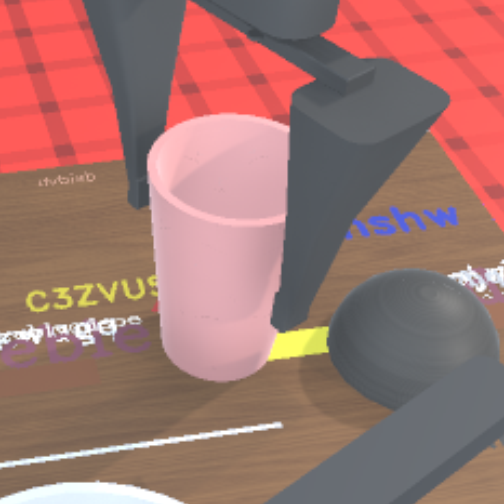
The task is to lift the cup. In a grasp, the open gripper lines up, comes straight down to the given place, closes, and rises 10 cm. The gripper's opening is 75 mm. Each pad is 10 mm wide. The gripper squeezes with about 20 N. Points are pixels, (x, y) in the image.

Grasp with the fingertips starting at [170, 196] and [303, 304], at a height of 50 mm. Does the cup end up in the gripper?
Yes.
